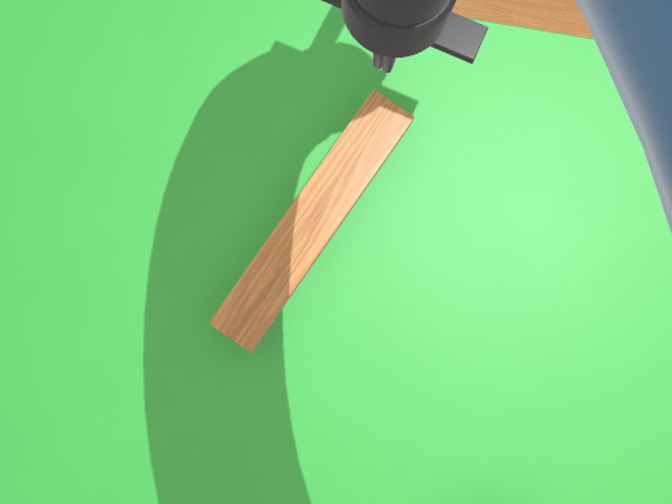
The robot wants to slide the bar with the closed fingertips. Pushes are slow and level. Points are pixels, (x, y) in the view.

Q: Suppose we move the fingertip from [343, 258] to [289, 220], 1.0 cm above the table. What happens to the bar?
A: It slides, and turns clockwise by about 20° (seen from above).
